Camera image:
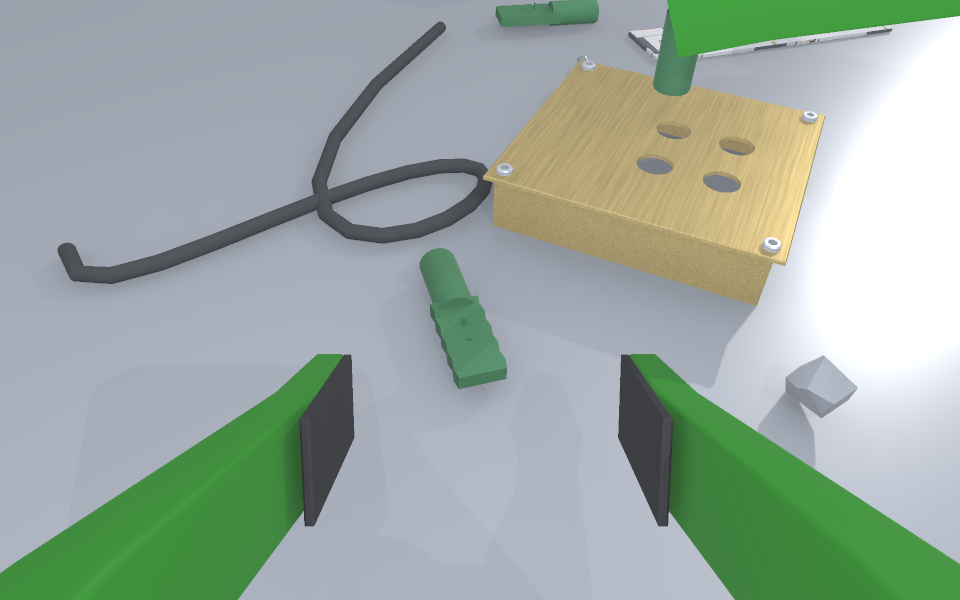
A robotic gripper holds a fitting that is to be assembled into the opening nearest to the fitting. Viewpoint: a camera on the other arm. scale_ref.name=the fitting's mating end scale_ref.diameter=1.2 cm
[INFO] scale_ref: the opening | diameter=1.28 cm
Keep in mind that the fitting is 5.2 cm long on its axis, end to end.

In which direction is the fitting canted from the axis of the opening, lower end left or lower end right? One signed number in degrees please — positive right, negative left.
0

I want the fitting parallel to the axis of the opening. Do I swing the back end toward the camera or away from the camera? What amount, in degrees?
0 degrees

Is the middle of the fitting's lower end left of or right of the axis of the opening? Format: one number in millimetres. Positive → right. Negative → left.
0.0

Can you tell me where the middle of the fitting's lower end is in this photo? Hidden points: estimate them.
(671, 87)

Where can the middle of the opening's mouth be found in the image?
(654, 164)

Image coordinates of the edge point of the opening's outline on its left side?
(636, 161)

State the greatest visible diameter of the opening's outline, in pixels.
37

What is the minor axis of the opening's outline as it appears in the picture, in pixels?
20

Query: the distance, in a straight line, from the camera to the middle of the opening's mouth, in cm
27.7 cm

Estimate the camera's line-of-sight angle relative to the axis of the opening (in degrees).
58

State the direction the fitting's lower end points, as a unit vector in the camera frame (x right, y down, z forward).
[-0.03, 0.73, 0.68]

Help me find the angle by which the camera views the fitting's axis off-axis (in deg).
64

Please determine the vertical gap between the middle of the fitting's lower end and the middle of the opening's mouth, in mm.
29.0

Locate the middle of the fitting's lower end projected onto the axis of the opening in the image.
(671, 87)

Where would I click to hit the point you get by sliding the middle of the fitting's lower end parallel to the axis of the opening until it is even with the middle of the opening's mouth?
(654, 164)

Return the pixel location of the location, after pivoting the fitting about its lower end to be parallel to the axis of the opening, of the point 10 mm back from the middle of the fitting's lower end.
(677, 58)
